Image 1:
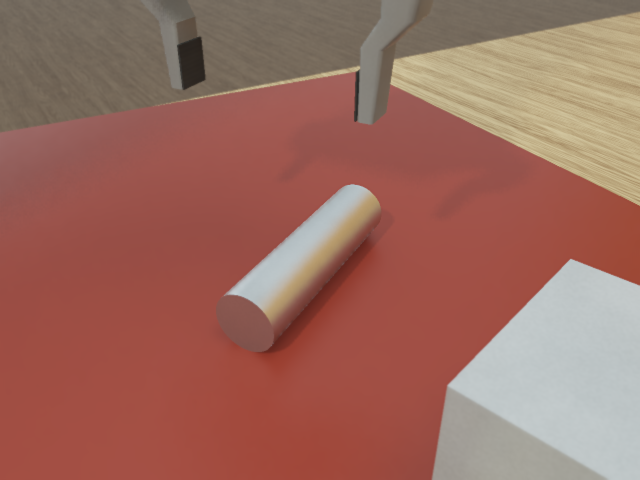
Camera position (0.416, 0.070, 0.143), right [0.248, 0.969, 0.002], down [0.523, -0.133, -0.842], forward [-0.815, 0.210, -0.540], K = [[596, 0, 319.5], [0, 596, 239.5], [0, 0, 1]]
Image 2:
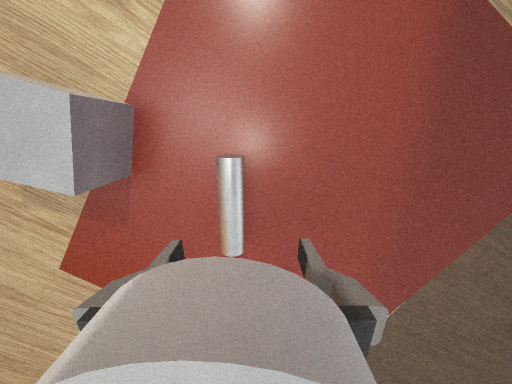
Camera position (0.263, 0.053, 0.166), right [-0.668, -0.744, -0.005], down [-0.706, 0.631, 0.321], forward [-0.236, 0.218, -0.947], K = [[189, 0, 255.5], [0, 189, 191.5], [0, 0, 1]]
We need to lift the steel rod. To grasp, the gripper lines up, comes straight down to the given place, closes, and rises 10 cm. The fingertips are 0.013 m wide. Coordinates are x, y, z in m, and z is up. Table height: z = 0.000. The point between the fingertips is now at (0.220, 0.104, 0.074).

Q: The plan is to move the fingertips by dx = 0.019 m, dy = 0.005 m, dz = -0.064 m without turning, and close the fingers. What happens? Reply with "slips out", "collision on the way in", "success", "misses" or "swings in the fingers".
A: success

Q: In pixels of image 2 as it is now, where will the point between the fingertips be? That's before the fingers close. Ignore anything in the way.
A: (227, 194)

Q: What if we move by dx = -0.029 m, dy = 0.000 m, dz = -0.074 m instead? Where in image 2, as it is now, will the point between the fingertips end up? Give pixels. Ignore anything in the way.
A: (267, 221)

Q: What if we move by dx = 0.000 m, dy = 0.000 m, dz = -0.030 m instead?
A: (244, 223)

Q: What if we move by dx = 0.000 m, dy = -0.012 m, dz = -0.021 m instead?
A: (256, 219)

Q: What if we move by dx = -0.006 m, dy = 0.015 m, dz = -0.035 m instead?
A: (235, 237)

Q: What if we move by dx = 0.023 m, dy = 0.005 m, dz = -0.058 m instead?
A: (223, 193)

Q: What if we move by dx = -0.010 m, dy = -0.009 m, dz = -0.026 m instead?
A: (262, 228)

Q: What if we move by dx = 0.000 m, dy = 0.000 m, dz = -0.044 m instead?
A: (245, 215)

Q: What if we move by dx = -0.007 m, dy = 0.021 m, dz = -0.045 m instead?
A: (232, 235)
